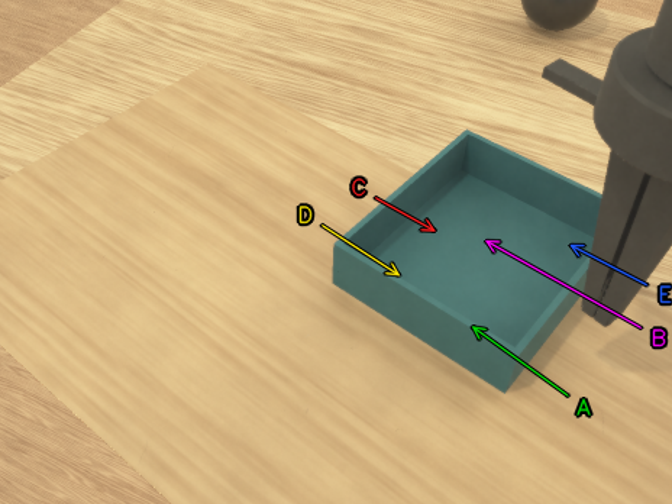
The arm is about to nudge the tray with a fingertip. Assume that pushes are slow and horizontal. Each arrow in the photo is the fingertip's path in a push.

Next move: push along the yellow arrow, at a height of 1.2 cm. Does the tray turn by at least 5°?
Yes
